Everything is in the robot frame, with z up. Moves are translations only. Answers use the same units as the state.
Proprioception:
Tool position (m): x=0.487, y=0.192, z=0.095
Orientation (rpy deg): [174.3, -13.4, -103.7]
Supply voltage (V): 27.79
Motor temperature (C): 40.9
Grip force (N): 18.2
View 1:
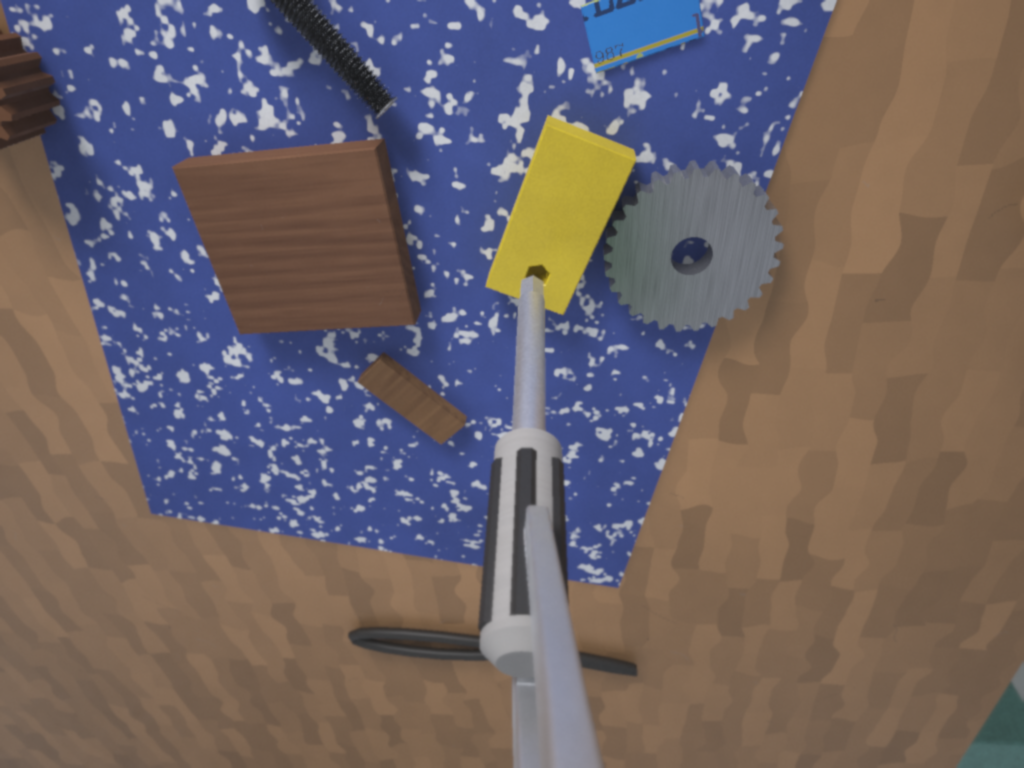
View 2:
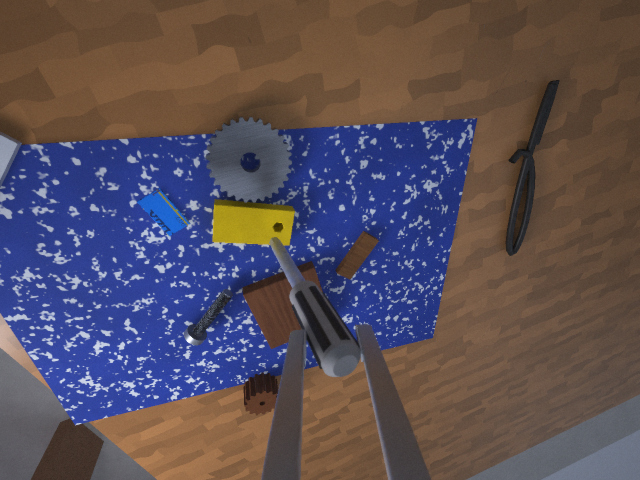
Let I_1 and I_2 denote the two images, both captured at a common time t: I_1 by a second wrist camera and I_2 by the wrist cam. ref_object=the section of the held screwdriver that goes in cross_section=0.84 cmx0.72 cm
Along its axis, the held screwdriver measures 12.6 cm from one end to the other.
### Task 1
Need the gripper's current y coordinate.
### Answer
0.192
